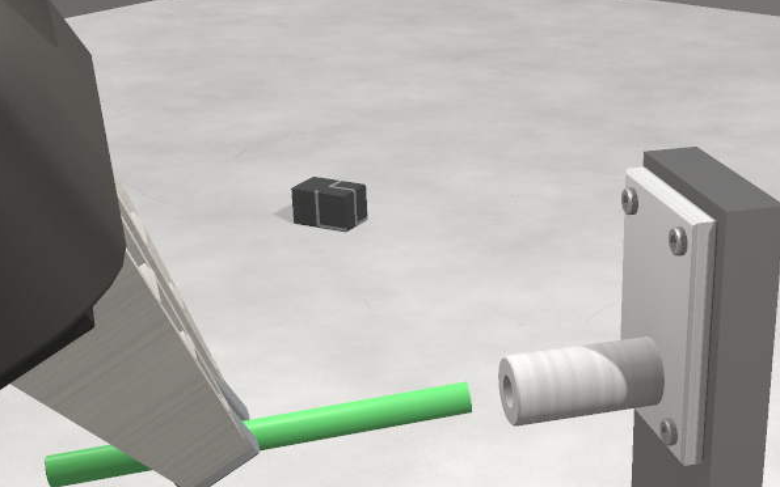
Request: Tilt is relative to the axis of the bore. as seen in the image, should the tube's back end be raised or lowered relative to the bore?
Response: it should be raised.
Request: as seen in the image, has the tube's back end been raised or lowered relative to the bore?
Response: it's been lowered.
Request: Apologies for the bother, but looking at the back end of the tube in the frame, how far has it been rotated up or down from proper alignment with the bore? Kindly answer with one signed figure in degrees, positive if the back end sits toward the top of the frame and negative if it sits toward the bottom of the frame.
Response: -1.9°
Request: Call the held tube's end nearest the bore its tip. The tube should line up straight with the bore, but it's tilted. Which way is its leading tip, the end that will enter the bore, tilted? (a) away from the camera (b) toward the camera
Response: b
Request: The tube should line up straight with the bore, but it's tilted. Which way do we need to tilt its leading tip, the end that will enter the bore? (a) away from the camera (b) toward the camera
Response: a
